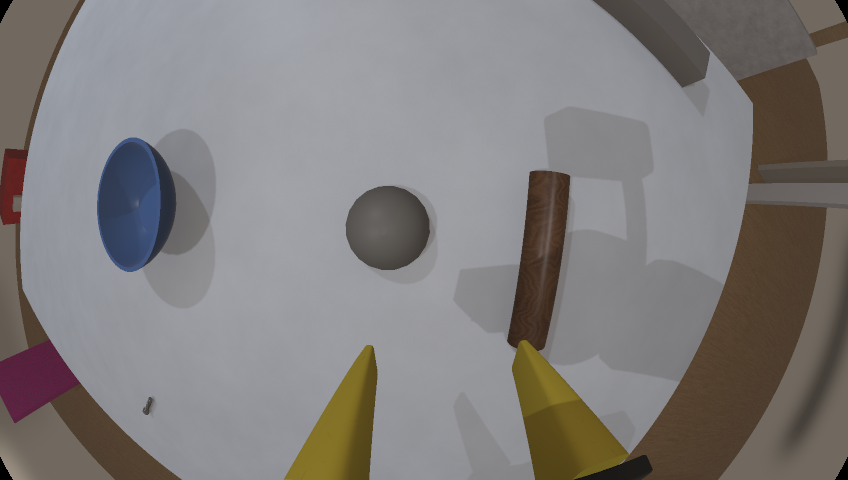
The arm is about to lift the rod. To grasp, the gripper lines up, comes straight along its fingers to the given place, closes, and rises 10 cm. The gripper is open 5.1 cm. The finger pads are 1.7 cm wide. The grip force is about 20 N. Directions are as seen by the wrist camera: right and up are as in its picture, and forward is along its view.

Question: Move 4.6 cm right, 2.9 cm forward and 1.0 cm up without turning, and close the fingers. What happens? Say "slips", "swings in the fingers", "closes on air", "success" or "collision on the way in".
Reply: closes on air

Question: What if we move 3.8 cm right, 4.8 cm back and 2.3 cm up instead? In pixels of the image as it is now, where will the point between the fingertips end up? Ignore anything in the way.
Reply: (635, 330)

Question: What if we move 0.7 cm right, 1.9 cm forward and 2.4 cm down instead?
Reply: (458, 391)

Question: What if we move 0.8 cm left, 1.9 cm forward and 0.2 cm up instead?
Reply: (424, 338)

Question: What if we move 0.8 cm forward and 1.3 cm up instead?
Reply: (445, 319)

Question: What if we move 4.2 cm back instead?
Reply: (460, 428)

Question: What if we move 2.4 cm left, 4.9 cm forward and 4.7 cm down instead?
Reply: (395, 400)
